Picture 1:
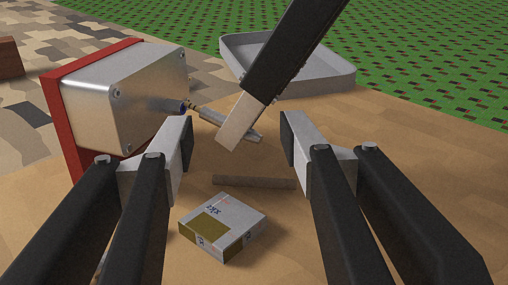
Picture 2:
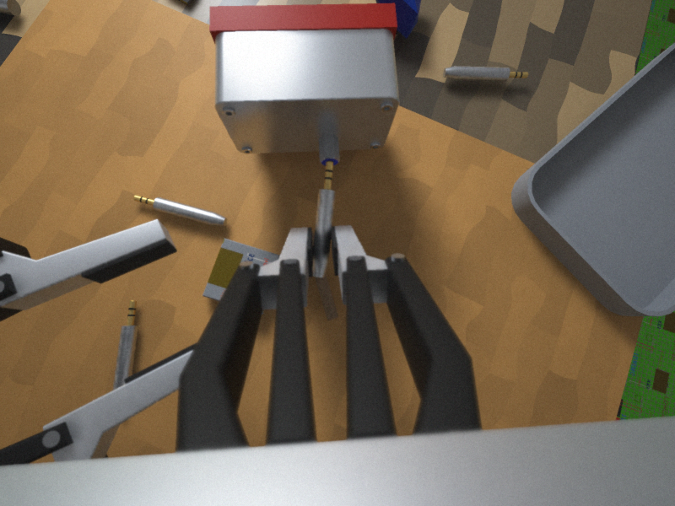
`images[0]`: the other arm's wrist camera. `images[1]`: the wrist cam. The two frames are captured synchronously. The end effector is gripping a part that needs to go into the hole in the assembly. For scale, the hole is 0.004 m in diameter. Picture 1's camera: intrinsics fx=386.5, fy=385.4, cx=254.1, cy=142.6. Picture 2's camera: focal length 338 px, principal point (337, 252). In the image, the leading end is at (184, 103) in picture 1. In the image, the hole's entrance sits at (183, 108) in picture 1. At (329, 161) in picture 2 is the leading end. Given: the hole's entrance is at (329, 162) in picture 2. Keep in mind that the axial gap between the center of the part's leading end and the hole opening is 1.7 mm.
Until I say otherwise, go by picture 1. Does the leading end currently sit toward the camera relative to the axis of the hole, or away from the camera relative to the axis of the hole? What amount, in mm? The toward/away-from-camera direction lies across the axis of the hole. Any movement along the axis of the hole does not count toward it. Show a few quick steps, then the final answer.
Picture 1: leading end at (184, 103), hole at (183, 108)
Picture 2: leading end at (329, 161), hole at (329, 162)
Let g be the gap along the axis, d the offset away from picture 1's camera, and s the offset downward in picture 1
s ≈ -3.6 mm
In picture 1 it looks 0.4 mm out along the axis: 0.87 g + 0.5 d = 0.4
In picture 2 it looks 0.1 mm across the axis (right is positive): 0.86 d - 0.51 s = 0.1
Solving: g = 1.6 mm, d = -2.0 mm
Answer: Toward, 2.0 mm
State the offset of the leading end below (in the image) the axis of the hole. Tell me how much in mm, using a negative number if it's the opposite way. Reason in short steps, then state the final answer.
Leading end at (184, 103), hole at (183, 108)
Gap along the axis ≈ 1.7 mm
Pushed straight in, it lands at (182, 102)
Its miss has a component of 5.6 px up in the image
Scale that way ≈ 1.58 px/mm
Offset = 5.6 / 1.58 = 3.5 mm
Answer: -3.5
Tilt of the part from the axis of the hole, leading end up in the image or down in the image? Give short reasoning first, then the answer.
Leading end at (184, 103)
50 mm back along its center line: (252, 136)
If it were straight, that would be at (259, 114)
The difference has a component of 22.0 px down in the image
At about 1.7 px/mm, that's 22.0 / 1.7 = 12.9 mm
Its back end leans asin(12.9 / 50) = 15° that way, so its leading end points up in the image
Answer: Up
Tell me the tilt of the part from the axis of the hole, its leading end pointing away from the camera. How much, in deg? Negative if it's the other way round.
1
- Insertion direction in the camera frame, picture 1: [-0.93, -0.17, 0.32]
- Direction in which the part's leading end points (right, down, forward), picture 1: [-0.85, -0.42, 0.31]
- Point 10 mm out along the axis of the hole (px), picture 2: (330, 181)
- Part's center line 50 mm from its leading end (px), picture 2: (319, 264)
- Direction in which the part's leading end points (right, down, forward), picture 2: [0.10, -0.99, -0.03]
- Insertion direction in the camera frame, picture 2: [-0.06, -0.98, 0.18]
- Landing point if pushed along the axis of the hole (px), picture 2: (329, 158)
